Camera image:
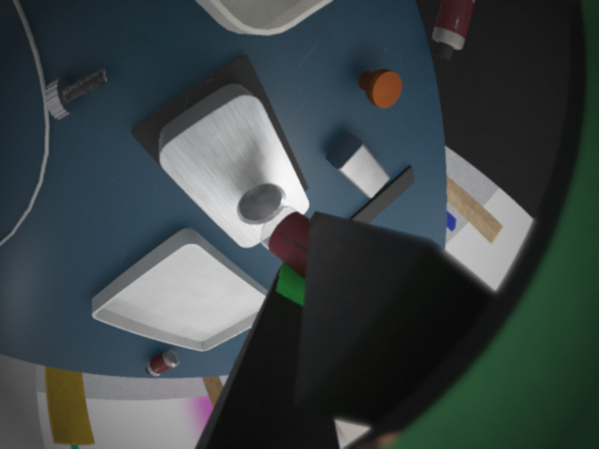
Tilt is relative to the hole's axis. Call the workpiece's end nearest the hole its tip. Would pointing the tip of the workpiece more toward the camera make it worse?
Yes

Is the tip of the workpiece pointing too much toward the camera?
Yes

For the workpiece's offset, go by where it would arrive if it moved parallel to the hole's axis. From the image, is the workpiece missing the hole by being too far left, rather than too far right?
No

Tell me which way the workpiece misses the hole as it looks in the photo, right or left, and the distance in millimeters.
Right, 1.2 millimeters

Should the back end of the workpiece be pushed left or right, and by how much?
Left, 19°

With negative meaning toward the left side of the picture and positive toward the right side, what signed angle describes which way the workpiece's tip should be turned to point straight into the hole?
+19°
